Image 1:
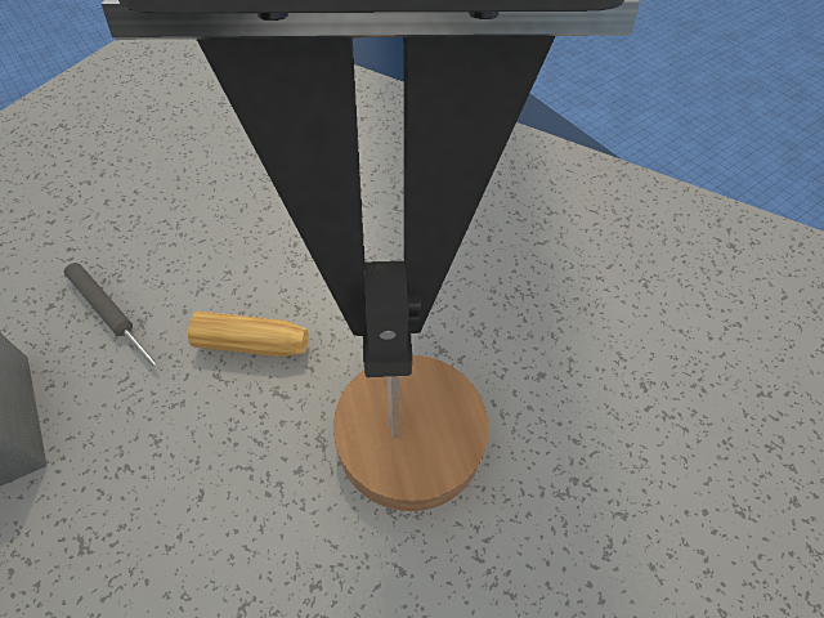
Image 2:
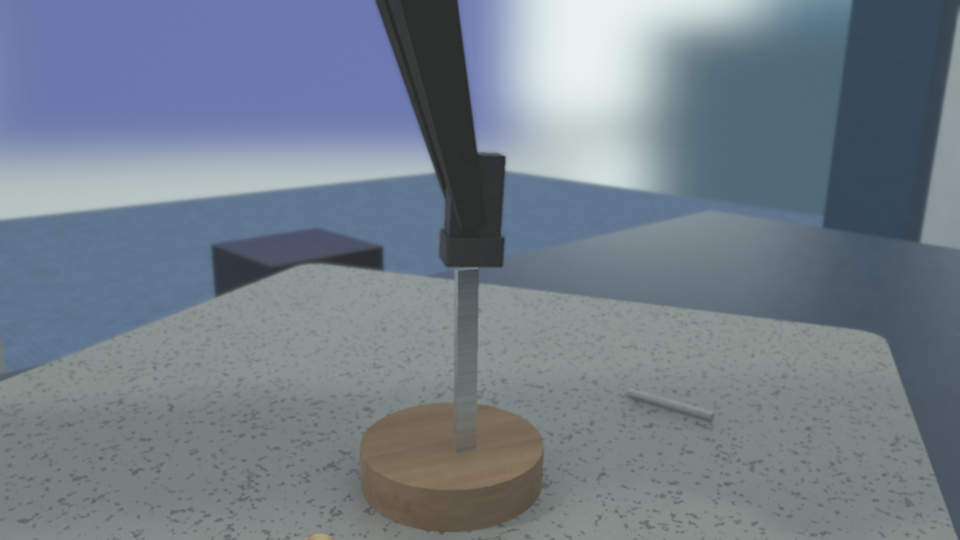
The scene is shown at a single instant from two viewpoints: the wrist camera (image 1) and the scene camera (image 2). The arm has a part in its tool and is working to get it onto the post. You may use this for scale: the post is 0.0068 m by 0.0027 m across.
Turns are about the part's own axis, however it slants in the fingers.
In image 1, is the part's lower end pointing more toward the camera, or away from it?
Away

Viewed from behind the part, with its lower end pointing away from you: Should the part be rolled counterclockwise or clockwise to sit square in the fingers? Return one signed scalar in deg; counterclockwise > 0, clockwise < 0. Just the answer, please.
0
